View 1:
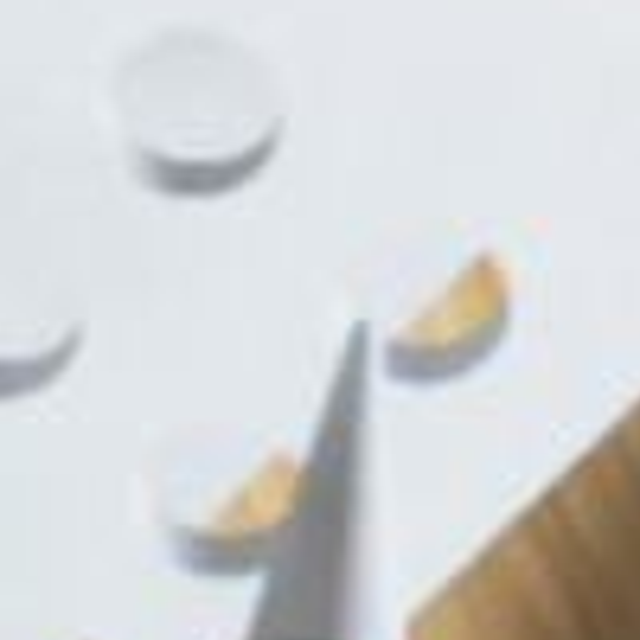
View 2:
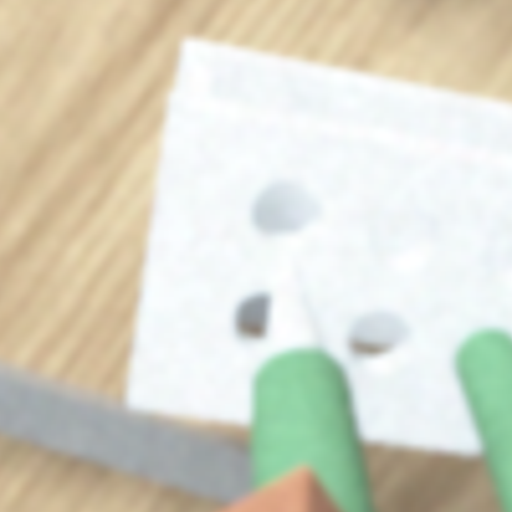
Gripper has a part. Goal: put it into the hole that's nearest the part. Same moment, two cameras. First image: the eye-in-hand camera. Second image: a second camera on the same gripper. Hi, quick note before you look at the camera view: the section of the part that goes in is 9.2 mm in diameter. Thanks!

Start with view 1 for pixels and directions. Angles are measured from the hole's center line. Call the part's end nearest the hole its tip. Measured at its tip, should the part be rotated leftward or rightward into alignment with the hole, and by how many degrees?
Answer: Leftward, 2°
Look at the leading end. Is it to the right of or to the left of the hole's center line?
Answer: Left
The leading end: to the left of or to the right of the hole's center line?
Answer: Left
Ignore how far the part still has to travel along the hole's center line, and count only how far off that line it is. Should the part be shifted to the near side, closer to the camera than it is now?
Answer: No
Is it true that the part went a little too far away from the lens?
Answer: No
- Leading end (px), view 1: (363, 333)
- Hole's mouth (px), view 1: (421, 304)
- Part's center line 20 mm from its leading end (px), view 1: (341, 506)
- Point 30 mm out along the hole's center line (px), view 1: (417, 560)
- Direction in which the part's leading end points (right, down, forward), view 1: [0.03, -0.36, 0.93]
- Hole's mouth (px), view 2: (286, 214)
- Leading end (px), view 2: (285, 258)
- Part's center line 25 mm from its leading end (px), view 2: (293, 328)
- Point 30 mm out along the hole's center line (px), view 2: (291, 283)
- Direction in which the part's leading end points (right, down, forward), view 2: [-0.16, -0.43, 0.89]
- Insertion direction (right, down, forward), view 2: [-0.15, -0.41, 0.90]
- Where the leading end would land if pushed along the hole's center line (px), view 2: (284, 239)
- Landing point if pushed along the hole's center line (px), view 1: (366, 267)
